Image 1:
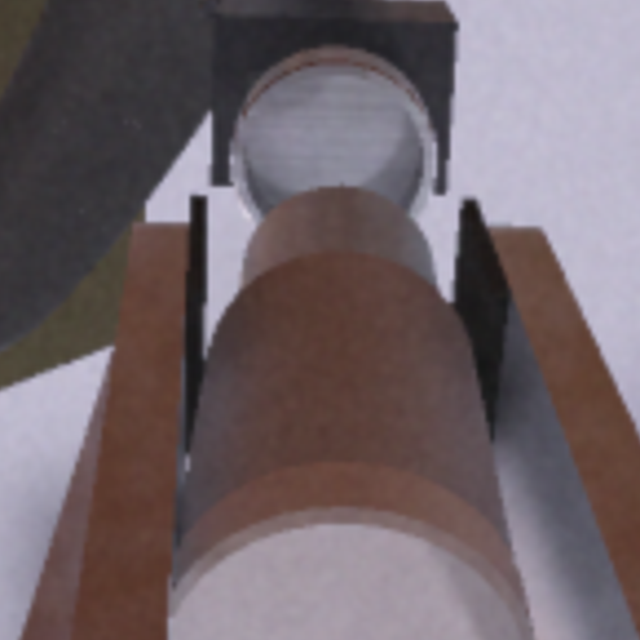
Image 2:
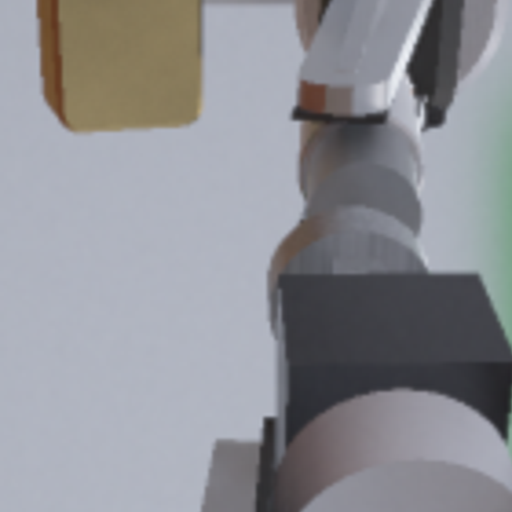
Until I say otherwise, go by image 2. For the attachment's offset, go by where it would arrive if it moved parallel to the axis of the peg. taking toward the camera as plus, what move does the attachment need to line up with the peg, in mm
-0.7 mm
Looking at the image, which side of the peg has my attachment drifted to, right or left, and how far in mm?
Left, 2.7 mm
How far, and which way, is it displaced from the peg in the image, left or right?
2.7 mm left
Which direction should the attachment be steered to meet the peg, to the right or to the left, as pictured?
It should be steered to the right.
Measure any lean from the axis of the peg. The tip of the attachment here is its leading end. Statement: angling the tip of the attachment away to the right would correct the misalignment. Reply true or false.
true
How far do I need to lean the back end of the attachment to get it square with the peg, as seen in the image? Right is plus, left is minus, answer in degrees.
-5°
